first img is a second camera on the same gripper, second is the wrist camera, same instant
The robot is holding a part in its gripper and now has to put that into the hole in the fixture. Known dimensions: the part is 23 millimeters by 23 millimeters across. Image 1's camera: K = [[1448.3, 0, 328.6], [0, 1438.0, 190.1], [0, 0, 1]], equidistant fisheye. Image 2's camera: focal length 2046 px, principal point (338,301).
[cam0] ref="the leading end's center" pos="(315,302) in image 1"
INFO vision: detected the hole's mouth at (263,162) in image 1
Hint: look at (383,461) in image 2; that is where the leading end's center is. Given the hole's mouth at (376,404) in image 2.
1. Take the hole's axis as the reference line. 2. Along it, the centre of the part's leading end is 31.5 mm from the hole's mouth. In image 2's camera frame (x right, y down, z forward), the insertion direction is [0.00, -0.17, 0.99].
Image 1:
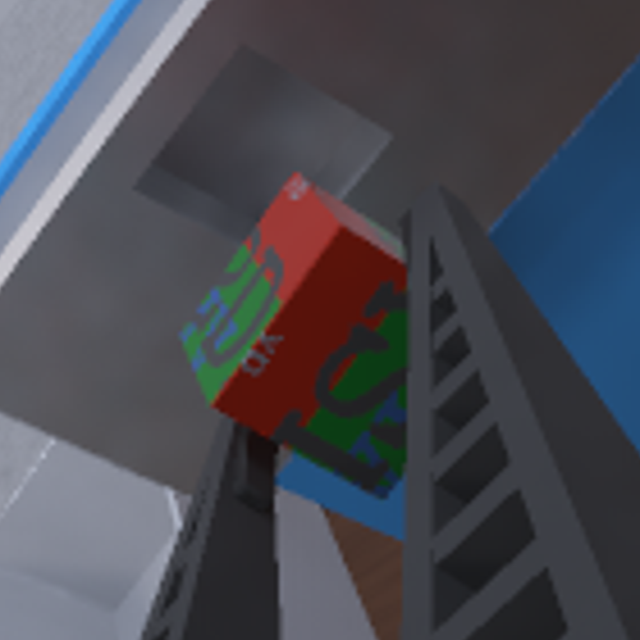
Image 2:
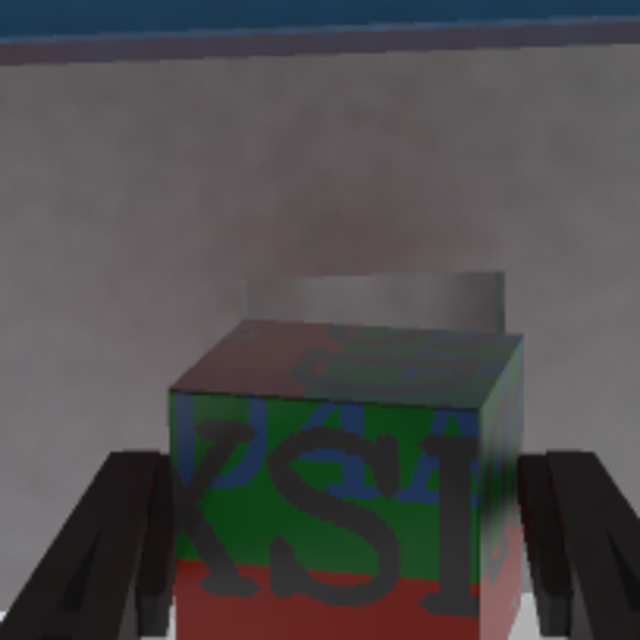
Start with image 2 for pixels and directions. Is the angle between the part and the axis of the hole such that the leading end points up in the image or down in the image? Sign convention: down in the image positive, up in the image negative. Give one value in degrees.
-5
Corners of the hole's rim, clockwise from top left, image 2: (240,279), (504,270), (509,525), (251,534)
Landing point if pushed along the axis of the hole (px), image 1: (277,170)
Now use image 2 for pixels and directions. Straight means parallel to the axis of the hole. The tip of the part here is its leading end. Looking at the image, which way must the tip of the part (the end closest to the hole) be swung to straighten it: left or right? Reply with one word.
left
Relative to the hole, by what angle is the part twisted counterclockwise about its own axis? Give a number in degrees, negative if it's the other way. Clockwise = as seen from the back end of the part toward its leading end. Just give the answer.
-2
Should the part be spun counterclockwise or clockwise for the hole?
Counterclockwise
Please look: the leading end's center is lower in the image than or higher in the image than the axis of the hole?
Higher
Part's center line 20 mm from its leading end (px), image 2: (323,550)
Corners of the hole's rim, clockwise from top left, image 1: (241,42), (394,135), (283,270), (131,188)
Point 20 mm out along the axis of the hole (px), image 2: (381,455)
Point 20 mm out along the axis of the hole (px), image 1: (285,241)
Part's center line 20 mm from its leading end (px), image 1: (362,368)
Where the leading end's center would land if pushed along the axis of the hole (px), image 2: (375,380)
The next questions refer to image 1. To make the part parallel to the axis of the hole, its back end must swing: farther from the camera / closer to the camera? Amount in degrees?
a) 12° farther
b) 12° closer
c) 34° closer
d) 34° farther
a
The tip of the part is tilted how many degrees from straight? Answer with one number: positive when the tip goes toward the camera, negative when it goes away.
-12°
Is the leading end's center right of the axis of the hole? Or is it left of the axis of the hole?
Right
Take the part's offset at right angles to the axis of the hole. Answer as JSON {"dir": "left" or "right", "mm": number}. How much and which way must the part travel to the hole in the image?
{"dir": "left", "mm": 1.5}
